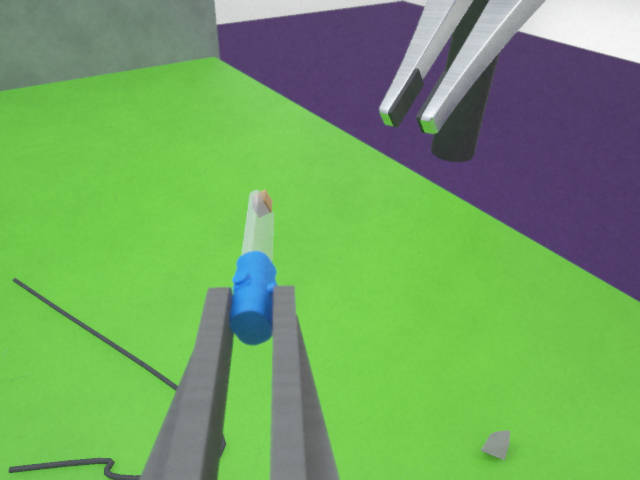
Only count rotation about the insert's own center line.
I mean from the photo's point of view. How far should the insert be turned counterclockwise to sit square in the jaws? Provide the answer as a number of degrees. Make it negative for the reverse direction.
-28
